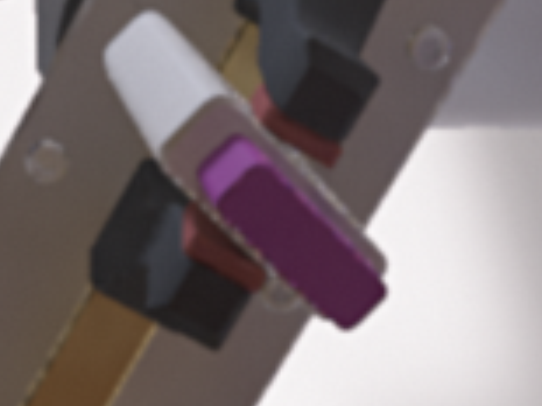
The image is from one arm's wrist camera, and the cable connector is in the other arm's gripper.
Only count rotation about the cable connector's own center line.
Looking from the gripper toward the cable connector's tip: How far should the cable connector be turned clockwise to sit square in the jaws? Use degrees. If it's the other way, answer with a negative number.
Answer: 16
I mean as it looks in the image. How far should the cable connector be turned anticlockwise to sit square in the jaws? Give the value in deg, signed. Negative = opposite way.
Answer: 16
